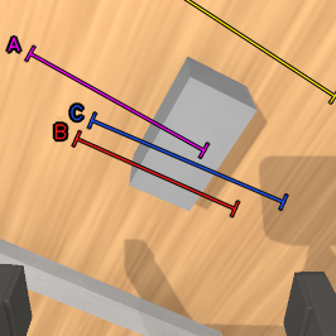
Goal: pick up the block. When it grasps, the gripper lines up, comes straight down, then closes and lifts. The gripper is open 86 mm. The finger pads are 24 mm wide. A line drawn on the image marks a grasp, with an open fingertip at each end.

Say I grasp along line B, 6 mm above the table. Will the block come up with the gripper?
Yes.
